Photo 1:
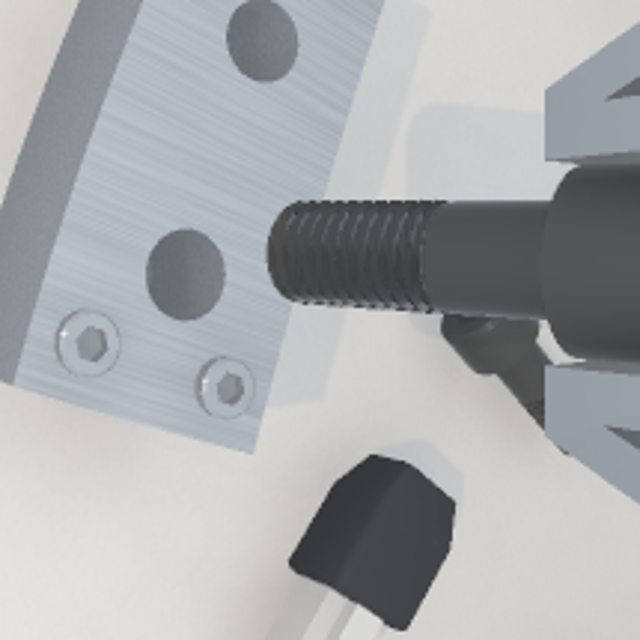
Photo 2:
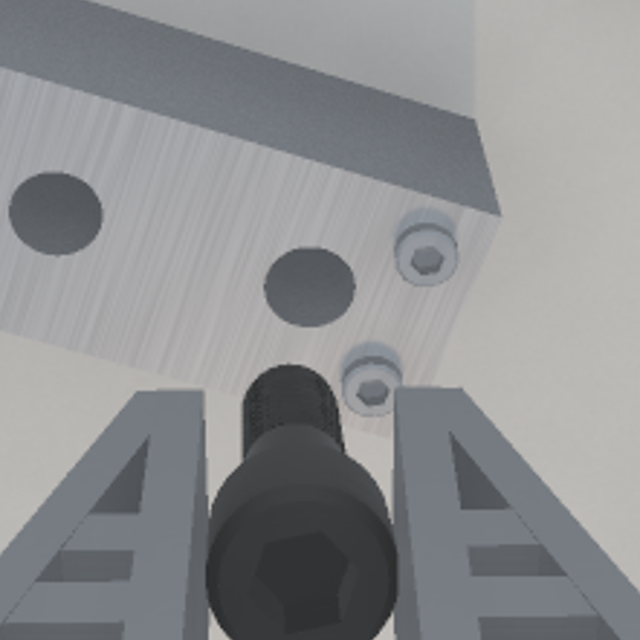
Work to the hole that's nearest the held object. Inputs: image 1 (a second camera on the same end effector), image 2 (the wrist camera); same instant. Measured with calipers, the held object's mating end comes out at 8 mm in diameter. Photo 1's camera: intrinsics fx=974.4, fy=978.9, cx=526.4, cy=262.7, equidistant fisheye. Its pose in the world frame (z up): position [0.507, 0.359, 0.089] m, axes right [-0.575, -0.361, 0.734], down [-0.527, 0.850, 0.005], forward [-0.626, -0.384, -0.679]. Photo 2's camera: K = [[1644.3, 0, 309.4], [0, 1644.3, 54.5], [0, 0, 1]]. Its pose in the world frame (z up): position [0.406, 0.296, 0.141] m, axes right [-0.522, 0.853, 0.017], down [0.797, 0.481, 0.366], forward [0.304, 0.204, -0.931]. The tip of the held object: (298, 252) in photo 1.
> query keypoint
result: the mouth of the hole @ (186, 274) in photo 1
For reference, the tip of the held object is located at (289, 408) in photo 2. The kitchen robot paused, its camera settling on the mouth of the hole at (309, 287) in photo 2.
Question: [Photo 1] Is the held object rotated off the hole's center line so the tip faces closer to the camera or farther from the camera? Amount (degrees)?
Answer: Closer, 14°
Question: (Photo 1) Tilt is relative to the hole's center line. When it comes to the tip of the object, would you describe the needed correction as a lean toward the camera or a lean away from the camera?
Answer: Away
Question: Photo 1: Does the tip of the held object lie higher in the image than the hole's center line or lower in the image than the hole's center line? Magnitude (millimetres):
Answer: Higher, 2.0 mm
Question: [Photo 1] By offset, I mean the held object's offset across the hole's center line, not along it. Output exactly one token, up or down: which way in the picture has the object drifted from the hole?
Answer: up
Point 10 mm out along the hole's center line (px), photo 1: (239, 276)
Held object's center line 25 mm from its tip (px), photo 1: (595, 262)
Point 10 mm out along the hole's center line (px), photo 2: (311, 344)
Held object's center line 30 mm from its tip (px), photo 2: (302, 567)
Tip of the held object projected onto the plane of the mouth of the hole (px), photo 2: (288, 290)
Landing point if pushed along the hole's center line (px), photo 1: (184, 253)
